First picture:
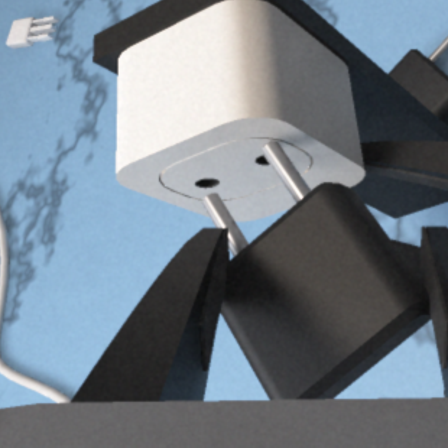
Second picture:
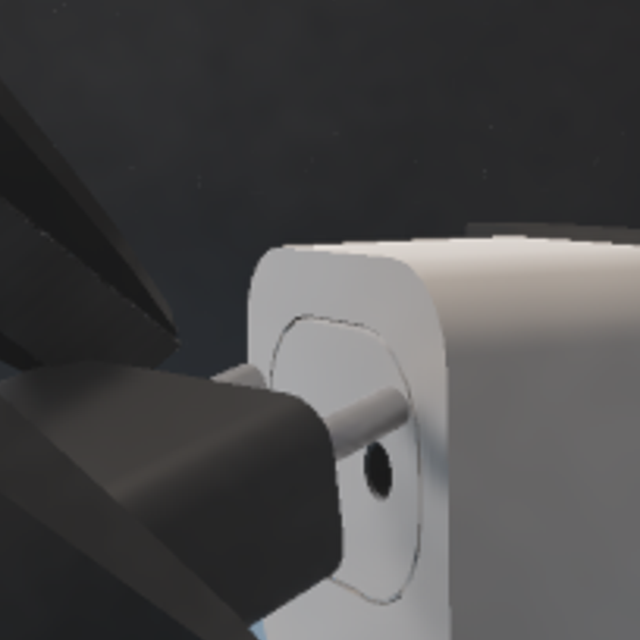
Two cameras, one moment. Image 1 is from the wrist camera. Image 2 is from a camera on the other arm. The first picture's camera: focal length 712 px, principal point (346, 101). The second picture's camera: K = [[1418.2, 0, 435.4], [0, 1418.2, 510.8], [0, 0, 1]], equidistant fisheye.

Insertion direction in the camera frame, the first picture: [-0.14, -0.87, 0.48]
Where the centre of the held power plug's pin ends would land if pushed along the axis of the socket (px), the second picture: (363, 388)
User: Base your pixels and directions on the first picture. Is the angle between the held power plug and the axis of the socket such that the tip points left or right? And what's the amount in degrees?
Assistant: Left, 25 deg
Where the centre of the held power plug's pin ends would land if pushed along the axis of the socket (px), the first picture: (237, 153)
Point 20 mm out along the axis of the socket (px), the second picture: (166, 477)
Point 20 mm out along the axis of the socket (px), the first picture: (242, 248)
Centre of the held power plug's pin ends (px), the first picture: (238, 171)
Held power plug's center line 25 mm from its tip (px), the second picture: (148, 478)
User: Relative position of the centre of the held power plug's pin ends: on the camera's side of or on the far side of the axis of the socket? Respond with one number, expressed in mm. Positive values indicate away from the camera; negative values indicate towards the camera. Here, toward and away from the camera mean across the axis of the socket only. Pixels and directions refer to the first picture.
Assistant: -10.6
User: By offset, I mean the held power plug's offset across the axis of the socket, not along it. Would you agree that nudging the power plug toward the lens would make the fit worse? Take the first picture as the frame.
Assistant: Yes
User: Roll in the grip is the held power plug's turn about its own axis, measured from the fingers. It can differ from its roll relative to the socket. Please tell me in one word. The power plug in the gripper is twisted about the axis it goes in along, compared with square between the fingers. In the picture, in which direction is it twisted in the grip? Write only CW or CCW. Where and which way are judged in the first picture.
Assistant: CCW
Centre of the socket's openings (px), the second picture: (337, 456)
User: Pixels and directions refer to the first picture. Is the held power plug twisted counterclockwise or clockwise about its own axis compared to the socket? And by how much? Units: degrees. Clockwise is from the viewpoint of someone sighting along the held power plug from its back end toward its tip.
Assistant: Clockwise, 5 deg
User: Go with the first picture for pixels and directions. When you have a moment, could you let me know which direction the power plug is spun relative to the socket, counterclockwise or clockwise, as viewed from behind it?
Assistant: Clockwise
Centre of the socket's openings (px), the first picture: (237, 171)
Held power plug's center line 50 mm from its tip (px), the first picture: (358, 356)
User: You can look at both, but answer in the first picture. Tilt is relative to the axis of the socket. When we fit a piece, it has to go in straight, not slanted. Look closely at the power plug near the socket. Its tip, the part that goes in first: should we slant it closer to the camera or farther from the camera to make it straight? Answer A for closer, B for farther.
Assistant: A
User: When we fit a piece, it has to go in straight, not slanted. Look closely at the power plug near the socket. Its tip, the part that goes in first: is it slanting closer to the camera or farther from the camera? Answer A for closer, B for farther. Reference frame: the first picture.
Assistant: B
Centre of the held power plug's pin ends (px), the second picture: (322, 392)
